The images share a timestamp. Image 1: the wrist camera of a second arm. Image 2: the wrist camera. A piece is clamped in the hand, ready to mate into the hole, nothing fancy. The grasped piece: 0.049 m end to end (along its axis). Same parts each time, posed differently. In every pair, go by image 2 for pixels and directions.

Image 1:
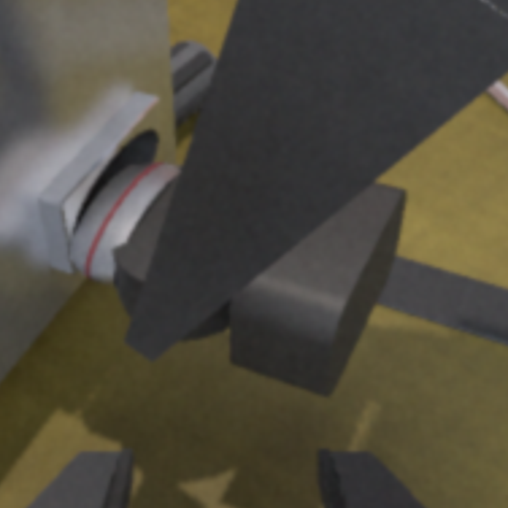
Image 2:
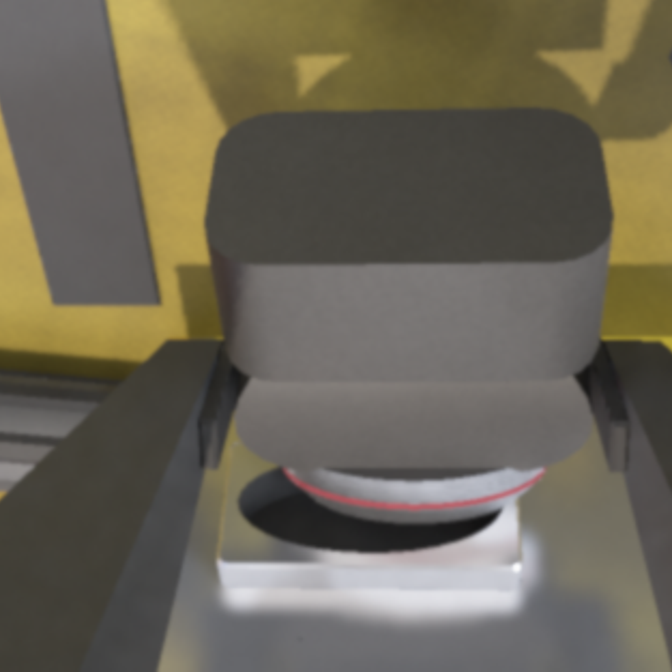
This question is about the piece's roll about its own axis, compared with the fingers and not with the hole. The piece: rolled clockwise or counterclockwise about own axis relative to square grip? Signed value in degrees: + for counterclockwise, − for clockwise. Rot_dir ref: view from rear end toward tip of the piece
0
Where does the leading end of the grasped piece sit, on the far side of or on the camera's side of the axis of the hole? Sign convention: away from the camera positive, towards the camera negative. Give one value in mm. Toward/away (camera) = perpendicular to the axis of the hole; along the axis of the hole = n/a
2.3
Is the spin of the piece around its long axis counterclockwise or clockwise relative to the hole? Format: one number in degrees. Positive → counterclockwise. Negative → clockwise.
0
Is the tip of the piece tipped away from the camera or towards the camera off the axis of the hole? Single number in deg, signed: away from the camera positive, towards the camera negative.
0
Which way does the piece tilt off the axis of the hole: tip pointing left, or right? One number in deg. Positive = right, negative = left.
1
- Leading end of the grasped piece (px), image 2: [414, 482]

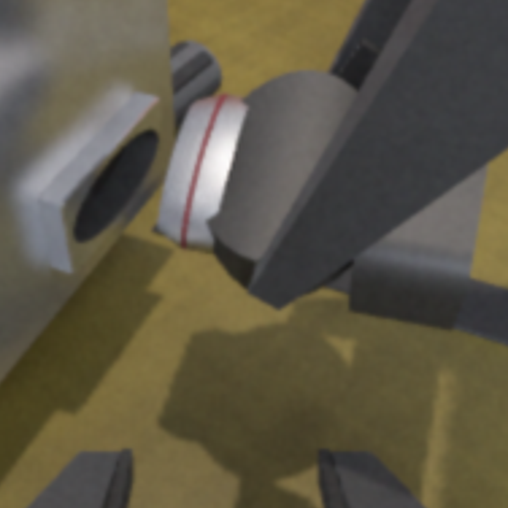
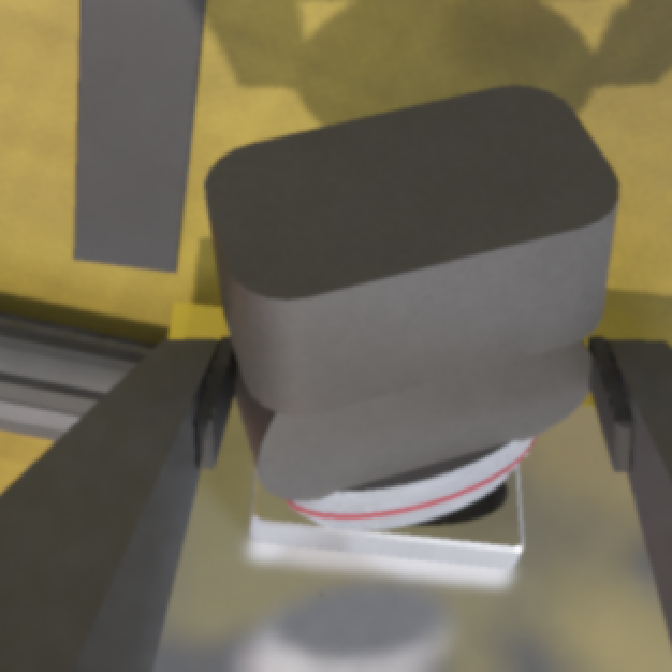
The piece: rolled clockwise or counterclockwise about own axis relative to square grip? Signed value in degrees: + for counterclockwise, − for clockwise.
19
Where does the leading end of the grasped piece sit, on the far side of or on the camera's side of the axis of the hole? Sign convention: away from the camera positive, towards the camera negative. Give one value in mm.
-8.0
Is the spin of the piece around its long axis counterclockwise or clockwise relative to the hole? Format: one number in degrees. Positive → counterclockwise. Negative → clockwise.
19
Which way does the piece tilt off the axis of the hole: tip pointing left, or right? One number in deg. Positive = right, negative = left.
11
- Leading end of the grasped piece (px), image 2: [411, 481]
